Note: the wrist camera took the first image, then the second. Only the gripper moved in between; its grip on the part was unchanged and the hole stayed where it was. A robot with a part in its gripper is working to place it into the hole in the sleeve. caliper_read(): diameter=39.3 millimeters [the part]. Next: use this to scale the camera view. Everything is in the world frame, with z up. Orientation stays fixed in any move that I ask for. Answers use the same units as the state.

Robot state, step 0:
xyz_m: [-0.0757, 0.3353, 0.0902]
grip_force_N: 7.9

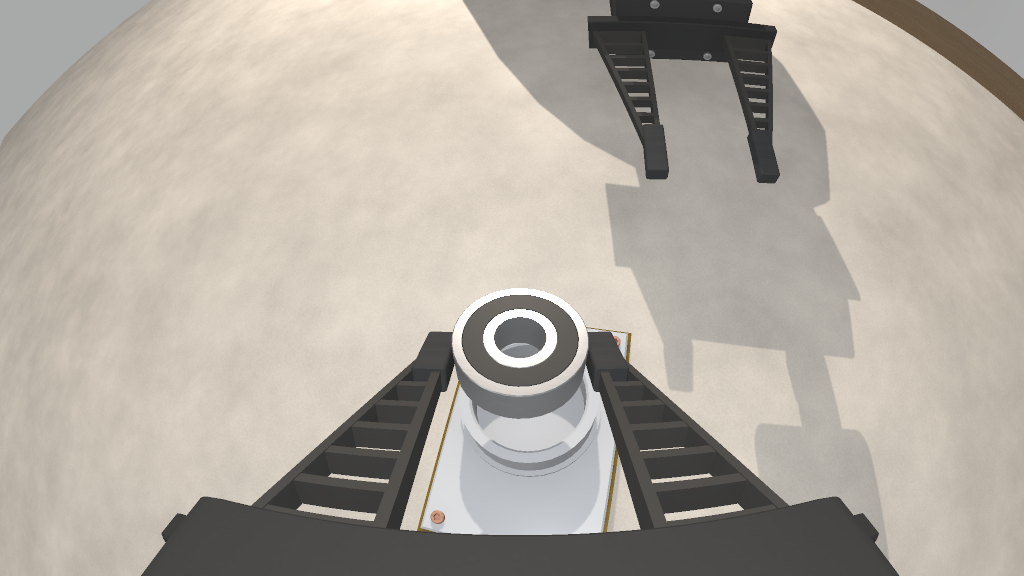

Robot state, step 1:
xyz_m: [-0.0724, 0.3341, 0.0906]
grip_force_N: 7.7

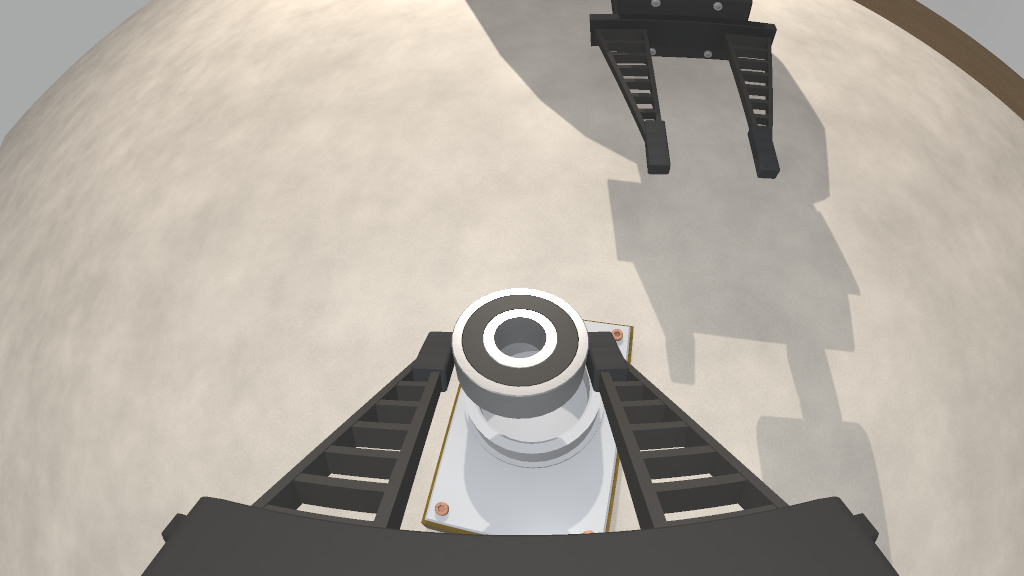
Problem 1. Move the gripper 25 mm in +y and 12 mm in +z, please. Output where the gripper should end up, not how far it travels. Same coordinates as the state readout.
[-0.0724, 0.3591, 0.1026]

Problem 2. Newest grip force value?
7.7 N

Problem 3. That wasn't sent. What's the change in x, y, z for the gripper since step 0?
[0.0033, -0.0012, 0.0004]
